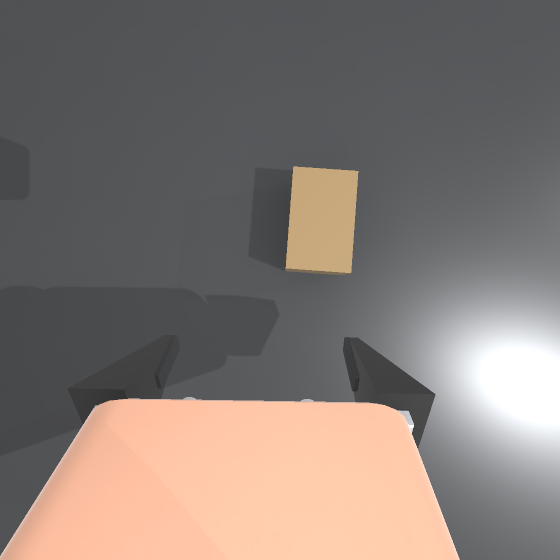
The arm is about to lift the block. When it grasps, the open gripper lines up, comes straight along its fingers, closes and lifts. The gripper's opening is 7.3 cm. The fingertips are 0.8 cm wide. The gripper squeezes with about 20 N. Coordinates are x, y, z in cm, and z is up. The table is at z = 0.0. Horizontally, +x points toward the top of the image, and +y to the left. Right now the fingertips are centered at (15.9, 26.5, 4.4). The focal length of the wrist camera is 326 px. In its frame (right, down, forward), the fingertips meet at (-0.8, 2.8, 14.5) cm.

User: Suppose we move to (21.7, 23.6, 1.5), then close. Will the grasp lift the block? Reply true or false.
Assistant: true

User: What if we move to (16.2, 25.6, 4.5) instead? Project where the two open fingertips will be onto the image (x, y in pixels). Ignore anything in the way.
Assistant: (199, 334) and (363, 336)
